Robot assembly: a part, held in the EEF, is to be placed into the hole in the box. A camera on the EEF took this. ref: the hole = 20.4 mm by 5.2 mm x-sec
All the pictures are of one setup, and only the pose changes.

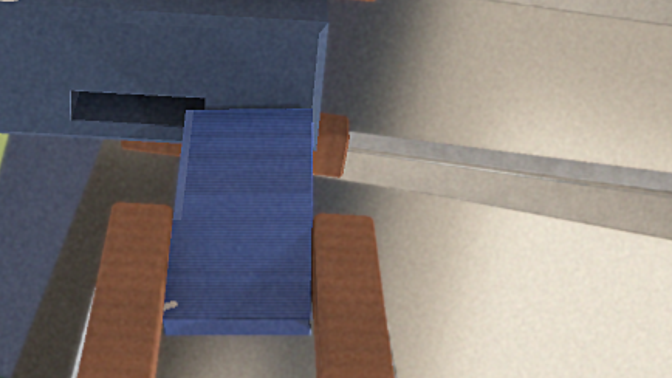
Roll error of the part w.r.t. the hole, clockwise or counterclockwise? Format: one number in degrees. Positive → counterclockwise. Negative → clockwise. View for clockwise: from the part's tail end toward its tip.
7
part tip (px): [249, 117]

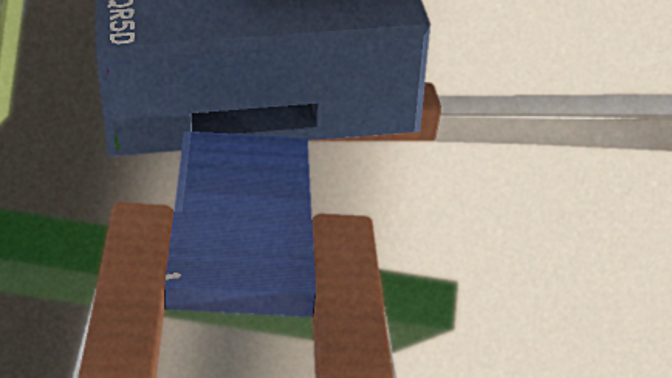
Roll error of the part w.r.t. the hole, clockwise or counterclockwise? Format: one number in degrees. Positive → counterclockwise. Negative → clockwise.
-4
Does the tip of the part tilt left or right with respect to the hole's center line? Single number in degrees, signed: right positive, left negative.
6
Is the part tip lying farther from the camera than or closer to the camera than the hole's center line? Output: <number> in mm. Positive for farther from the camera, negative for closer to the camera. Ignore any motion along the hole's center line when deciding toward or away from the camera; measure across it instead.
-2.4
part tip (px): [245, 144]

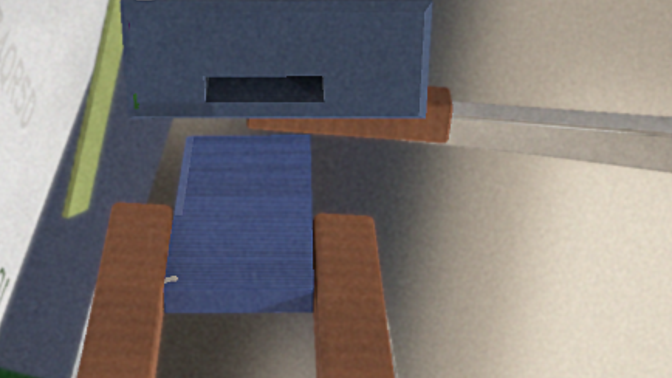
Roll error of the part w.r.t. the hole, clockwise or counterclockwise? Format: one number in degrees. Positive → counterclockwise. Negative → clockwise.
1
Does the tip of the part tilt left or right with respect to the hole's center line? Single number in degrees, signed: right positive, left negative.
1
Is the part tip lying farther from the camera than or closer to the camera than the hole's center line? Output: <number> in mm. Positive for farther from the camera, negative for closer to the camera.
-1.8
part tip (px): [248, 145]
